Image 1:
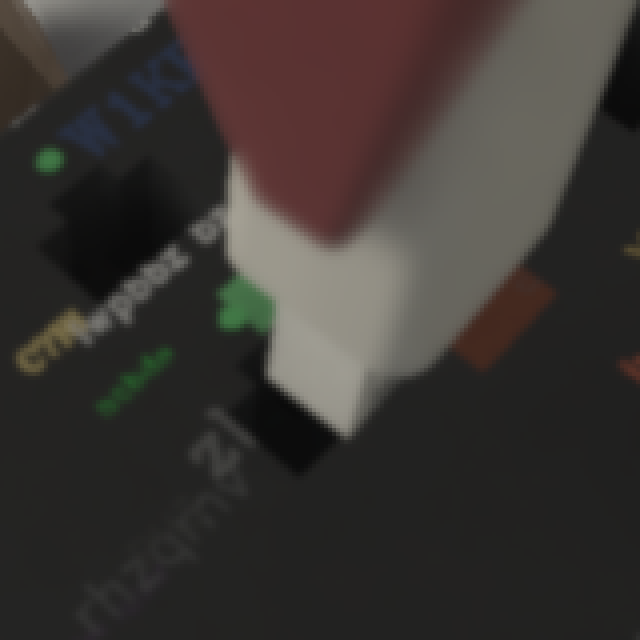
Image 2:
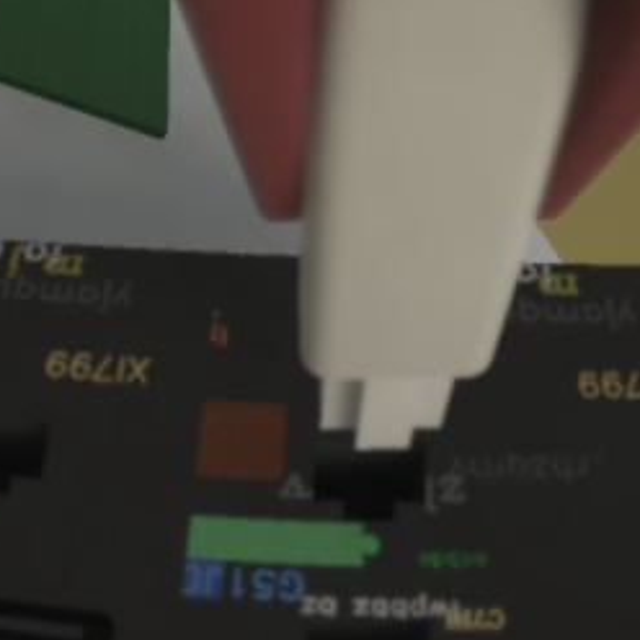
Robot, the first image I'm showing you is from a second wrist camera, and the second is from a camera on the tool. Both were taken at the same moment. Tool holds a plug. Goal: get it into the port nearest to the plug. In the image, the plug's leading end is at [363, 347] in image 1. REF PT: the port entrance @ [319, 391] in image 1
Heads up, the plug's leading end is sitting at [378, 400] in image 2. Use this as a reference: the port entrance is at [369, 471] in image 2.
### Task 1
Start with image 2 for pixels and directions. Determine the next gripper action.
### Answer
Twist the plug 3 degrees clockwise, as seen from its tail end. Shift the plug 2.9 mm toward the camera. Then slide it straight in.
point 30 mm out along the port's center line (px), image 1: [355, 155]
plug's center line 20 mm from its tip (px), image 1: [403, 183]
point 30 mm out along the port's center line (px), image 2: [397, 319]
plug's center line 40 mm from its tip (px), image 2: [425, 100]
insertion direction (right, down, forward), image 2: [0.00, 0.69, 0.72]
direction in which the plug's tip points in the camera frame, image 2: [0.00, 0.71, 0.70]
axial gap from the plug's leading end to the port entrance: 10.8 mm
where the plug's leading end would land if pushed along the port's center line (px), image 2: [370, 447]
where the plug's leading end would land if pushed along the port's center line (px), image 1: [348, 416]
